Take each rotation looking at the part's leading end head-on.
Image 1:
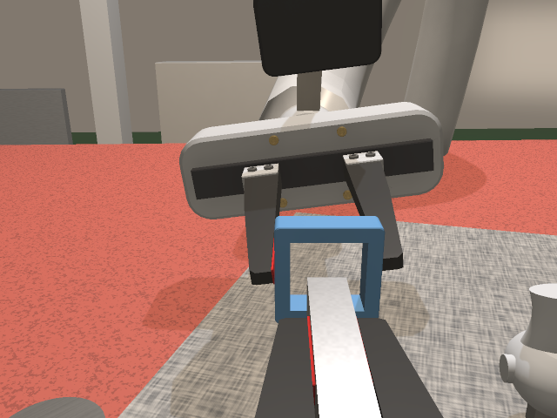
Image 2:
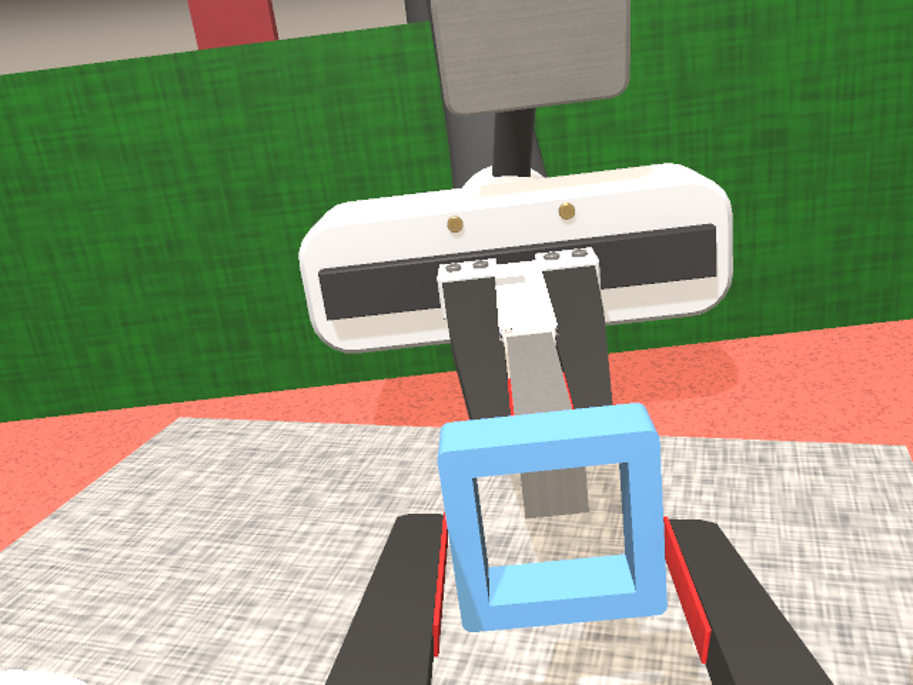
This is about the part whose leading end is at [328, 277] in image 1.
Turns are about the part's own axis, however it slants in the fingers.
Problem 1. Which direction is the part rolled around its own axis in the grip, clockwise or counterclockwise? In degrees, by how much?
Clockwise, 8°
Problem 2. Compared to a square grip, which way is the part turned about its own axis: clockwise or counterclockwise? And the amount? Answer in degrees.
Clockwise, 8°
